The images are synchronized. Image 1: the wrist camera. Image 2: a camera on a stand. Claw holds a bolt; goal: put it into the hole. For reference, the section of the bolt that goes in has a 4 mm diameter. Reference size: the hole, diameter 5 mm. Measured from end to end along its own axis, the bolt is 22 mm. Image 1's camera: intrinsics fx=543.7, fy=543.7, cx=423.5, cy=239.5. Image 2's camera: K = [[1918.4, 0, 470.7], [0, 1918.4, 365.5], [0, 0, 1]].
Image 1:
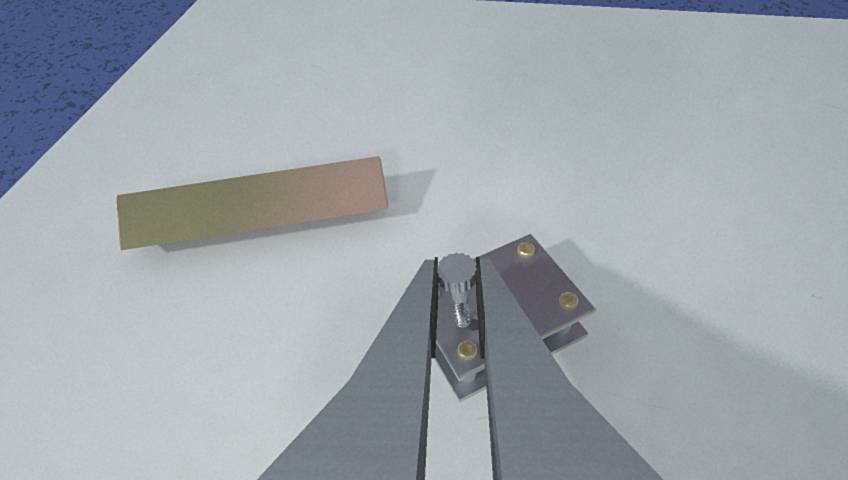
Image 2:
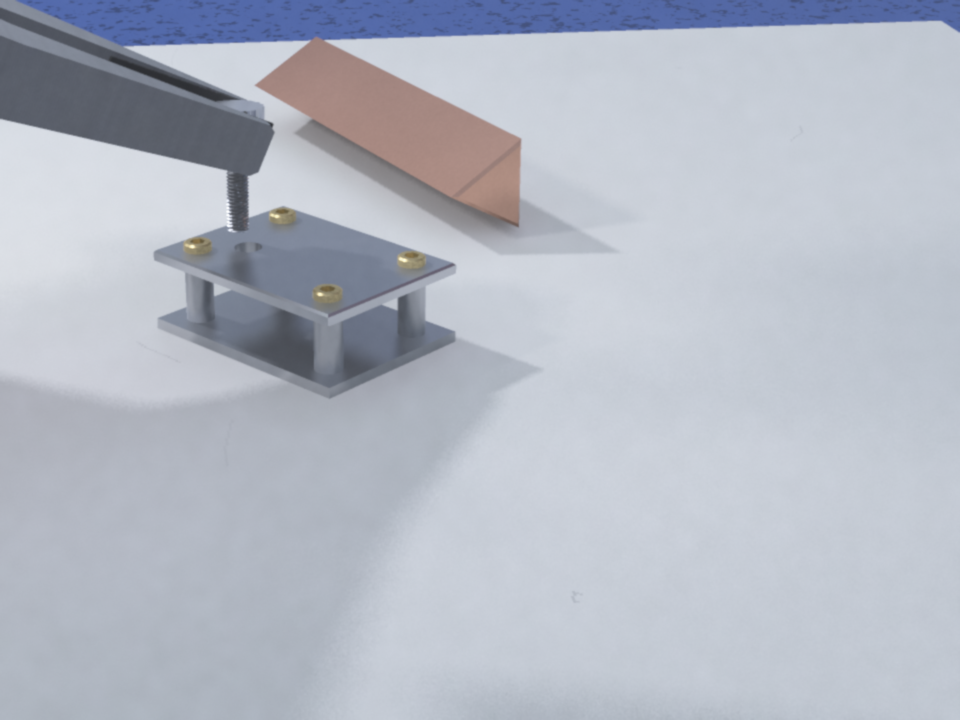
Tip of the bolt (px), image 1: [463, 321]
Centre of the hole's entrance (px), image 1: [473, 322]
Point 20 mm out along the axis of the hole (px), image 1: [474, 279]
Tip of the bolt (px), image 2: [238, 230]
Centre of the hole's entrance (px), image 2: [248, 247]
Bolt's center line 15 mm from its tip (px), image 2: [237, 147]
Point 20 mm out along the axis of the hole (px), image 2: [244, 138]
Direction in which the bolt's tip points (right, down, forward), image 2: [-0.03, 0.94, 0.34]
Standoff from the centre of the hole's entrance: 2 mm
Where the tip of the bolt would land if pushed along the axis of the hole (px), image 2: [238, 242]
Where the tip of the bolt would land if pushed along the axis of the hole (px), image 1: [463, 326]
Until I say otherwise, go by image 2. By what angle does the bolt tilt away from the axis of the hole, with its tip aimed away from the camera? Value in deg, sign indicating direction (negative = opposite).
-5
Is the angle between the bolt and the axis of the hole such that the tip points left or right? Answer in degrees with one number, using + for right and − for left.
-1
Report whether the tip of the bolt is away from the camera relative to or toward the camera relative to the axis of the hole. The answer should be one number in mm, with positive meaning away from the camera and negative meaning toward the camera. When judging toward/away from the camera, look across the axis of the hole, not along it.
2
